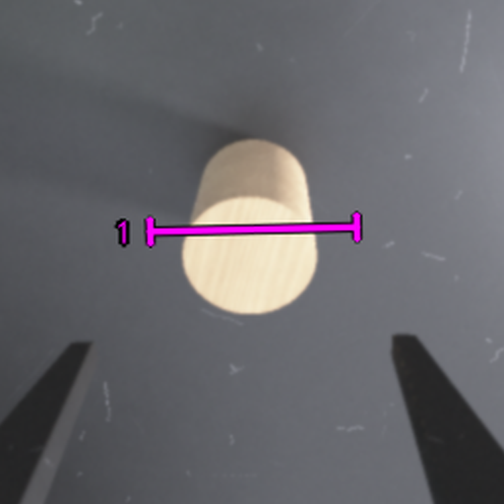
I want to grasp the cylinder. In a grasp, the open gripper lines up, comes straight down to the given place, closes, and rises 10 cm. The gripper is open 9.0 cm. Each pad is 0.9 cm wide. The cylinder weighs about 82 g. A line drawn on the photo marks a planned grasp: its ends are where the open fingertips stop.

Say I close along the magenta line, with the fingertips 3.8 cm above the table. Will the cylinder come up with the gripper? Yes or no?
Yes
